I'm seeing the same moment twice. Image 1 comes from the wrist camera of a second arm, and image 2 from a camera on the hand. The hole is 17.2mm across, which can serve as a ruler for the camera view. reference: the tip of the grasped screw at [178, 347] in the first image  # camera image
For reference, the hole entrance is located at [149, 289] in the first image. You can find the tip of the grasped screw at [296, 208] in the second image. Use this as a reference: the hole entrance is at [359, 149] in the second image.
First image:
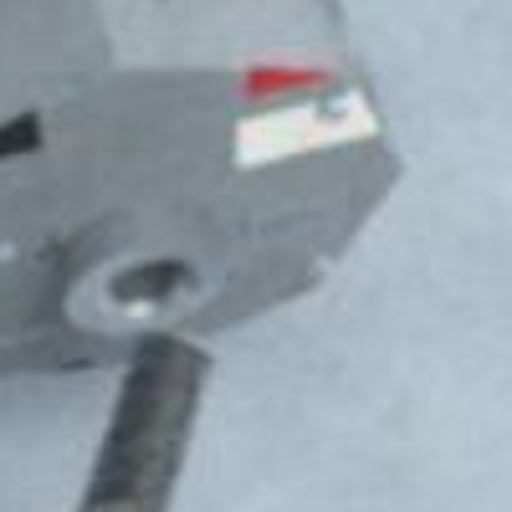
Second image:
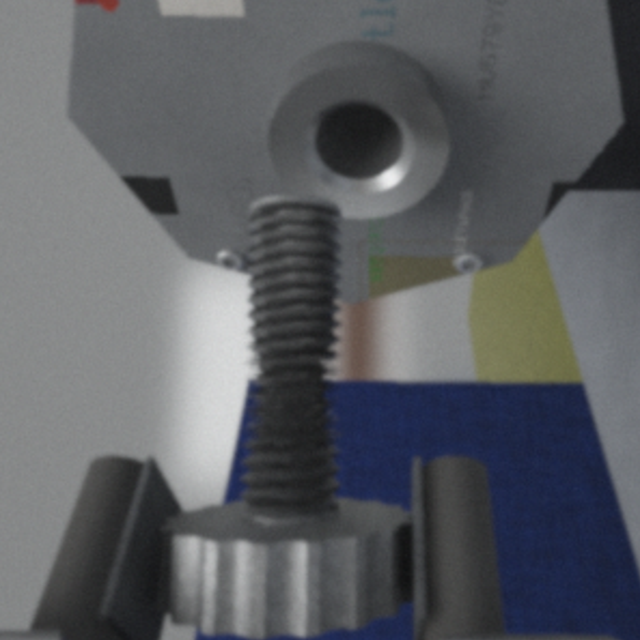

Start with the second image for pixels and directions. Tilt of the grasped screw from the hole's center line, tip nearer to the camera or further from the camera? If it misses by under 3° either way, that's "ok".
Nearer

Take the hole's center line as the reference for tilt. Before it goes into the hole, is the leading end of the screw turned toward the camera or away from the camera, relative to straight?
toward

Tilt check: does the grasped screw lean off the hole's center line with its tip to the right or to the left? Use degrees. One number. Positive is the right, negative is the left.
-5

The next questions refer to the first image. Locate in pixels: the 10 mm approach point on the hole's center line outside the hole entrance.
[162, 332]

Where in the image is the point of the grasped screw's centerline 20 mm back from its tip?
[146, 442]

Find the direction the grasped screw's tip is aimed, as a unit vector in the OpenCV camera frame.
[0.28, -0.91, 0.30]

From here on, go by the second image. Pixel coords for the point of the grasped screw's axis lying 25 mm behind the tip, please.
[293, 355]

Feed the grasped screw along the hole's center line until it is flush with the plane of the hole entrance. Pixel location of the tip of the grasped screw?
[306, 144]

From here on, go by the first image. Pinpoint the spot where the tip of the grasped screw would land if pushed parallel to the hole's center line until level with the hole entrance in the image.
[151, 263]

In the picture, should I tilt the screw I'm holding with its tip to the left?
Yes
